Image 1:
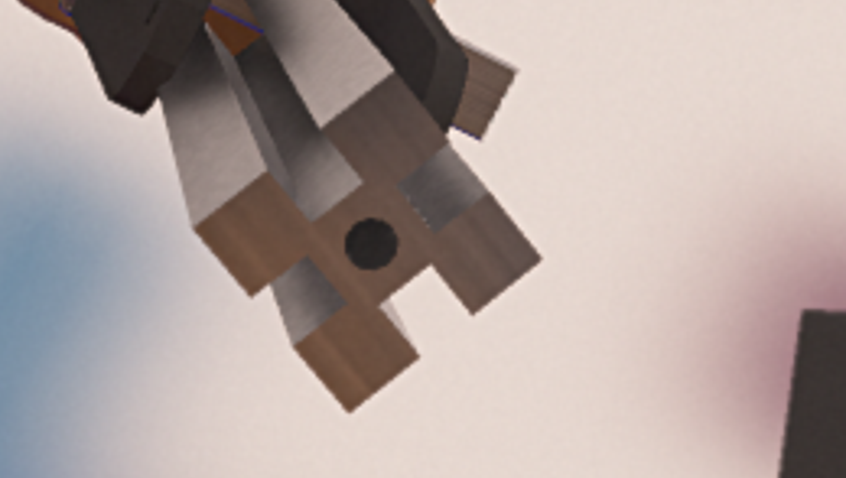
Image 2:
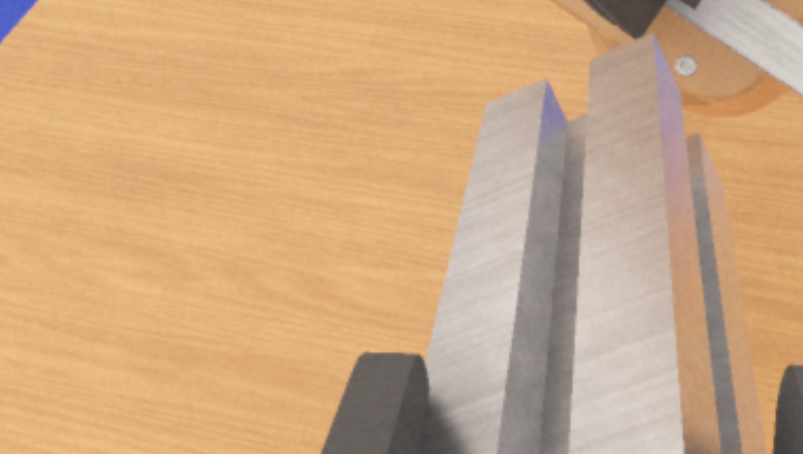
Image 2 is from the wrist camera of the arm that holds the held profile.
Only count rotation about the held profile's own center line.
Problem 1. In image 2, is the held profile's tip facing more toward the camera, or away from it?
away
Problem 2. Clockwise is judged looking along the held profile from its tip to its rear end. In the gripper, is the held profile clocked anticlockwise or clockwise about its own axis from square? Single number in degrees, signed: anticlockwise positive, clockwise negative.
-25
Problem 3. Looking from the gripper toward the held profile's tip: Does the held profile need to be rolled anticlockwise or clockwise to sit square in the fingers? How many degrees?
25° clockwise
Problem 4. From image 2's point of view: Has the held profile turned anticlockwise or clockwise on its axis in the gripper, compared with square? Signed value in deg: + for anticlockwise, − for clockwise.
25
